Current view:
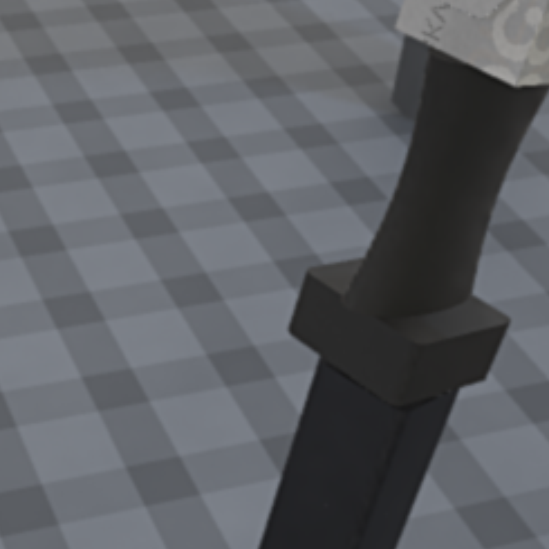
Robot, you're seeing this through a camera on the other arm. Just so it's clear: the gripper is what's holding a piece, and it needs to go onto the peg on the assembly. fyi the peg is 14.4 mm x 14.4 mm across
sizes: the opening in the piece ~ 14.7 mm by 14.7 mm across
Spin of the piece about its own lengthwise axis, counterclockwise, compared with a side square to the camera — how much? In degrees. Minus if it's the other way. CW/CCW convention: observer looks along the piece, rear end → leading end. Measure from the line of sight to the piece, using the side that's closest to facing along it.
-32
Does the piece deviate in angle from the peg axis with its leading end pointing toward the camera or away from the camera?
toward
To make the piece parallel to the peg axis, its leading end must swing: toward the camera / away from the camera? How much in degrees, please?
away, 3°
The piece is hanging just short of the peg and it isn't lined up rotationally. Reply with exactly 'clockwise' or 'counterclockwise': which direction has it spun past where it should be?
clockwise
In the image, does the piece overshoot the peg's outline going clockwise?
Yes.
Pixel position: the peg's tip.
(390, 370)
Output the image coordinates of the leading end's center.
(386, 355)
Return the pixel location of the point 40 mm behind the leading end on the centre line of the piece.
(504, 42)
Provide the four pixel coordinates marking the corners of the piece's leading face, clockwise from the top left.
(282, 330), (379, 308), (489, 381), (393, 409)
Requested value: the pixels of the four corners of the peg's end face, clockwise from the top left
(313, 357), (378, 329), (467, 382), (404, 414)
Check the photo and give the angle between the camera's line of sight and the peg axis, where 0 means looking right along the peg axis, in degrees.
62°
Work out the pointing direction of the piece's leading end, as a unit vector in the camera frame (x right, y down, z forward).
[-0.20, 0.81, 0.55]
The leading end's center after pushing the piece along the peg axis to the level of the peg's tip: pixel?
(381, 369)
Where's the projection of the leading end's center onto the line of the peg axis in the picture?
(395, 356)
